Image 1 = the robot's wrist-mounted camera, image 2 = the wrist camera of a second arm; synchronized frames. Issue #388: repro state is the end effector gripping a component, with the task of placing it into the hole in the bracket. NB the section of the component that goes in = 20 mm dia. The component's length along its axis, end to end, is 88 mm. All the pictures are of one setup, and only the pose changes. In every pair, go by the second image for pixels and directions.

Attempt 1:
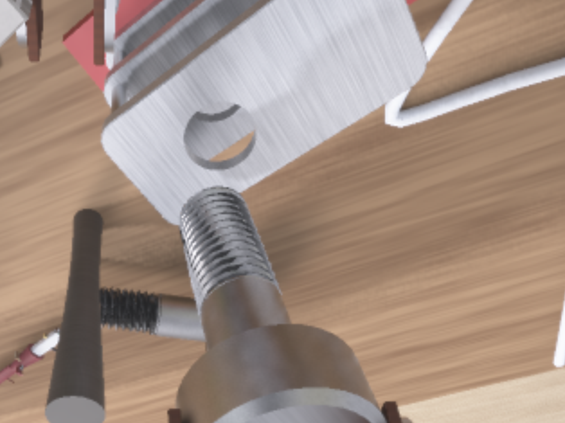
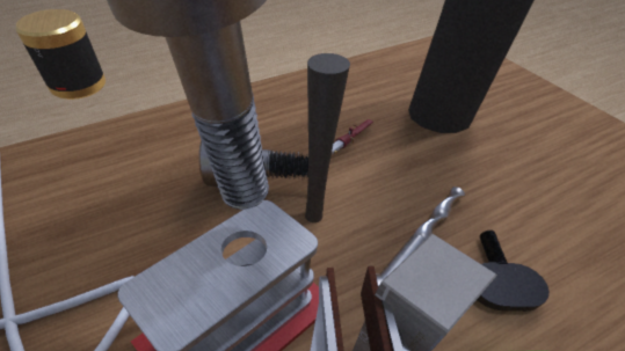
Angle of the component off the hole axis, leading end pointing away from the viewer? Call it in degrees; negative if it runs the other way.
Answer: +6.4
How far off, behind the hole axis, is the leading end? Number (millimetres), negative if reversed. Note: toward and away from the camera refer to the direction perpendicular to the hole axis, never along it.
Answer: +8

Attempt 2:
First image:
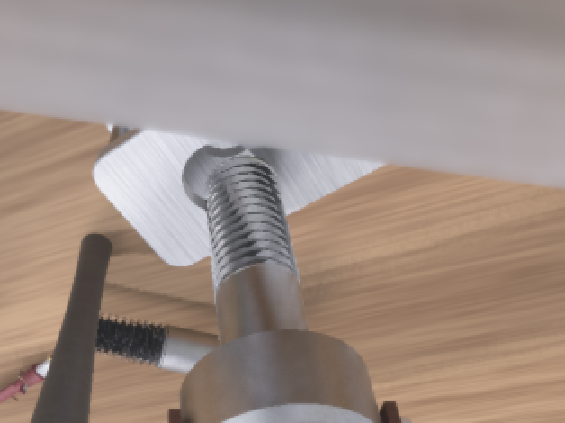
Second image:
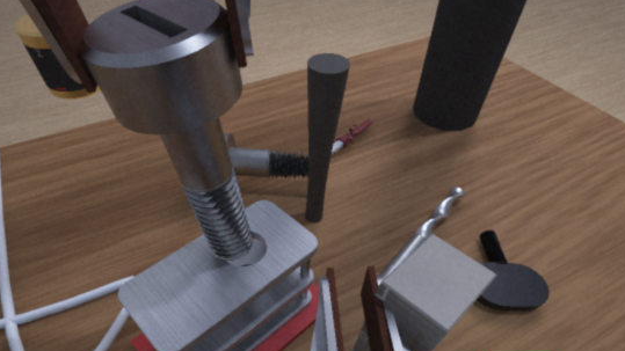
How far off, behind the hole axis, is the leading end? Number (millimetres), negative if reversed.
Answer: +2

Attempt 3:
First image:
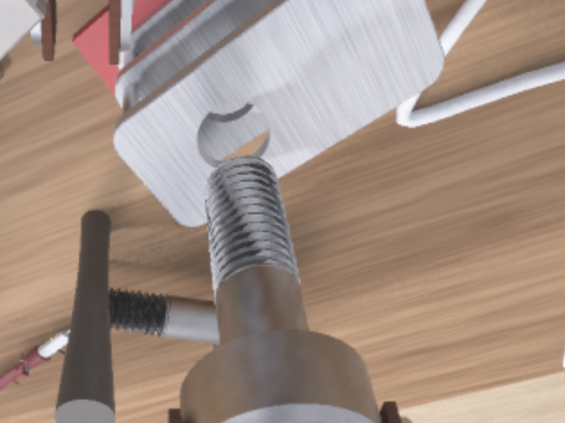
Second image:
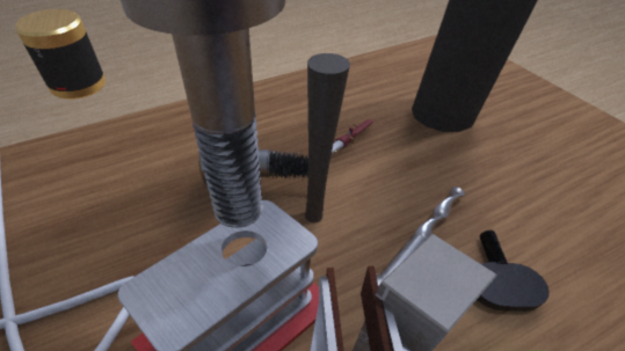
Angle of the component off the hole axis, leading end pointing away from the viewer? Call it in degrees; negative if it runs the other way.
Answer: 0.0
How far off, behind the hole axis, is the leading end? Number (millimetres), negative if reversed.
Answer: 0

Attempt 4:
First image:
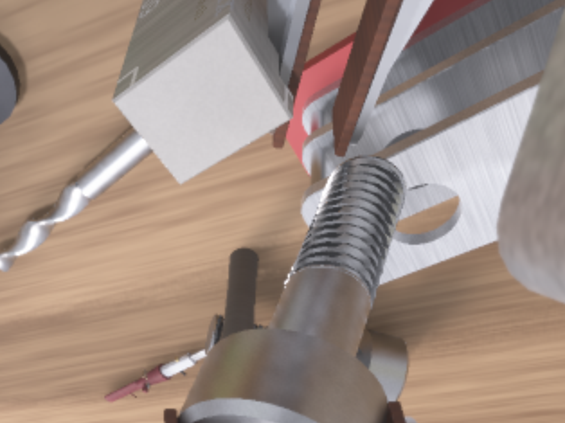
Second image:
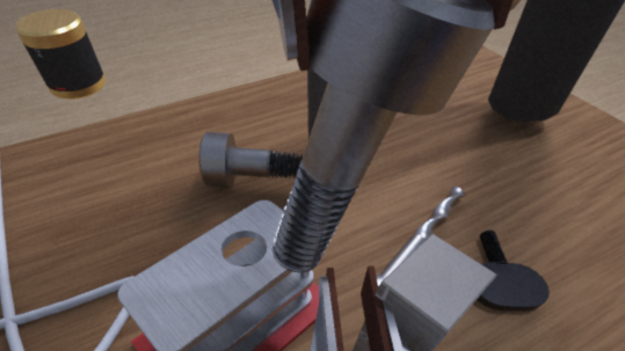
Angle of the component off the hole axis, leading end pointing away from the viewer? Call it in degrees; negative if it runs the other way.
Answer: -2.2
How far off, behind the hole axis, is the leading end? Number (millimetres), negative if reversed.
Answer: -18
